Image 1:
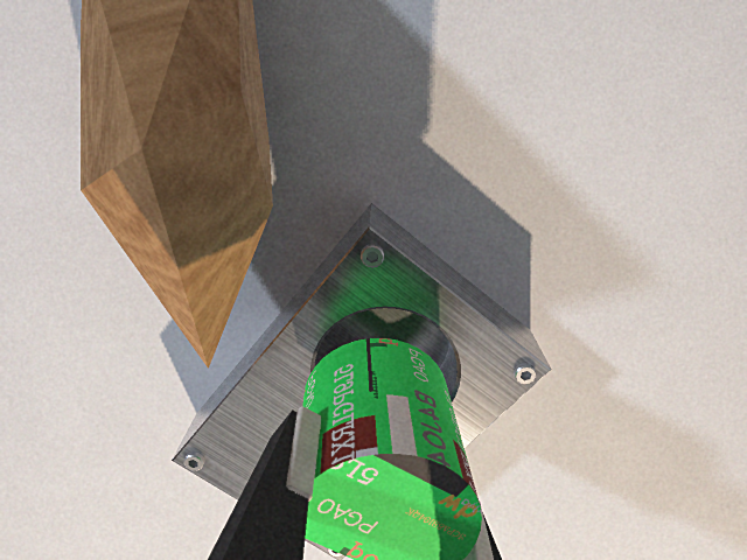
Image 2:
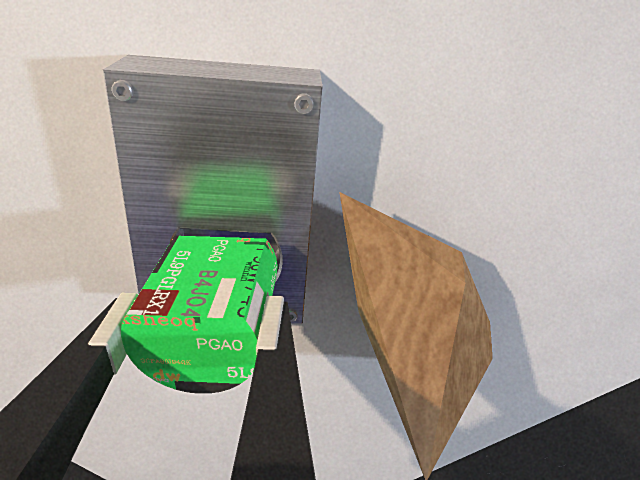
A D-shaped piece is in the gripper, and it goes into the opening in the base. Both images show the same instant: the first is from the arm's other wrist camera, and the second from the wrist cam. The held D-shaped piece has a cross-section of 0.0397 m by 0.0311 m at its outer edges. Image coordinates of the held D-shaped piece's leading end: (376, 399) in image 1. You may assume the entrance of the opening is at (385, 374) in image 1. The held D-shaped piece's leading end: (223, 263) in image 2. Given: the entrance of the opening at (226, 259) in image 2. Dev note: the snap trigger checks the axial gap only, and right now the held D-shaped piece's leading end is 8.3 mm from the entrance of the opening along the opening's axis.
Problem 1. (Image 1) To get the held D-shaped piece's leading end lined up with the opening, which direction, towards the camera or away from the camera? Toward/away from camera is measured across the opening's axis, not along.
Towards
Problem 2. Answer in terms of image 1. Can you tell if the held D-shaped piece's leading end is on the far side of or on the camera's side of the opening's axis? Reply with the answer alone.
Far side
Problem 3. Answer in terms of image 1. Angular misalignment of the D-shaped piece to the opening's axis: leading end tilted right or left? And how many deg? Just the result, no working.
Left, 3.6 degrees
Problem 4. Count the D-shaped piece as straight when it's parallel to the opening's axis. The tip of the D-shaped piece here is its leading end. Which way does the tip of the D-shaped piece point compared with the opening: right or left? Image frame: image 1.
Left
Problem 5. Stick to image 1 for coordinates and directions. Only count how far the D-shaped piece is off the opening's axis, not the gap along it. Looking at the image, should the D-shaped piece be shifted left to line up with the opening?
No
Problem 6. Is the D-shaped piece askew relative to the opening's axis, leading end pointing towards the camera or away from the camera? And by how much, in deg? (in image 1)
Towards, 2.9 degrees
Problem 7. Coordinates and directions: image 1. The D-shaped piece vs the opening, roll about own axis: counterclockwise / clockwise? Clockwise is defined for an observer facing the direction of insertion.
Counterclockwise
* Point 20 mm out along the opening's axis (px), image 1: (385, 417)
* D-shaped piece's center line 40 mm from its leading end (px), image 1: (385, 519)
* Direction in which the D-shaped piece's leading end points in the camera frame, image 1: [-0.04, -0.42, 0.91]
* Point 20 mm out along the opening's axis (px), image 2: (218, 292)
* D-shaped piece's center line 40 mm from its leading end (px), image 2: (192, 341)
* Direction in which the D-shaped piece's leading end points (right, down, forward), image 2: [0.05, -0.52, 0.85]
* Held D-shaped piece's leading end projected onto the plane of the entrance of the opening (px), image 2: (226, 251)
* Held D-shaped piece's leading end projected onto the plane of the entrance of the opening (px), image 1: (376, 383)
